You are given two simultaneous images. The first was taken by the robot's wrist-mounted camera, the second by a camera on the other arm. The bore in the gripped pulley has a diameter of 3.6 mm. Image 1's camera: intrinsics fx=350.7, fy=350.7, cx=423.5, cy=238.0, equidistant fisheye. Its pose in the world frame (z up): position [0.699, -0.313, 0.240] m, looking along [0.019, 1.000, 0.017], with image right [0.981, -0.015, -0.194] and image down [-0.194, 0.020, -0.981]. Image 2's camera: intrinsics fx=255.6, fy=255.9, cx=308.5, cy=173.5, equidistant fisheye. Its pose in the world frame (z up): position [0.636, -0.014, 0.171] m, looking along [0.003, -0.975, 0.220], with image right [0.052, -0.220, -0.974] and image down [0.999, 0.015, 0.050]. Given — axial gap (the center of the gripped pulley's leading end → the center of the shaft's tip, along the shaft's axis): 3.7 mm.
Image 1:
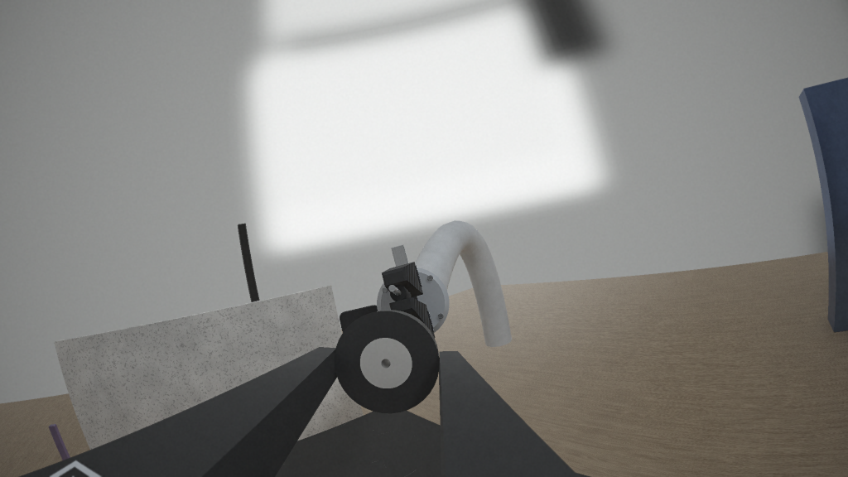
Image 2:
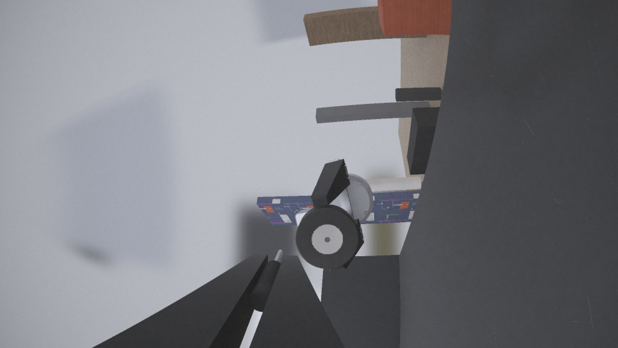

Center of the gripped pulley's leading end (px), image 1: [391, 356]
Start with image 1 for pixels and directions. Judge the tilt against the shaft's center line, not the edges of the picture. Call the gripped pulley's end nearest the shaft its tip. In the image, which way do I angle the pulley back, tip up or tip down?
Tip down
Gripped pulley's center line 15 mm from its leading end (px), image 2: [327, 233]
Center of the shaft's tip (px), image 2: [280, 251]
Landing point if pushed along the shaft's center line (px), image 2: [327, 241]
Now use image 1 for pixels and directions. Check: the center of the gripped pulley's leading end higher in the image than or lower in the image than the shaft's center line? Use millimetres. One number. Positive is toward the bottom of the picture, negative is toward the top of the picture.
30.0
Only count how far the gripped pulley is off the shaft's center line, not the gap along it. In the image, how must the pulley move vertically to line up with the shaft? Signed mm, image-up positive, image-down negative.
+30.0 mm
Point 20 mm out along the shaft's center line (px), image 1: [386, 283]
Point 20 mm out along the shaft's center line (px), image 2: [283, 243]
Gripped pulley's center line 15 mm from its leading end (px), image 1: [386, 362]
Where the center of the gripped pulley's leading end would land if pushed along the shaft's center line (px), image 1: [392, 355]
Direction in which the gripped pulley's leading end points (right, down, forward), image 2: [-0.06, 0.02, -1.00]
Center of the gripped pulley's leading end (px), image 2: [327, 239]
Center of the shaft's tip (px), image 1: [392, 288]
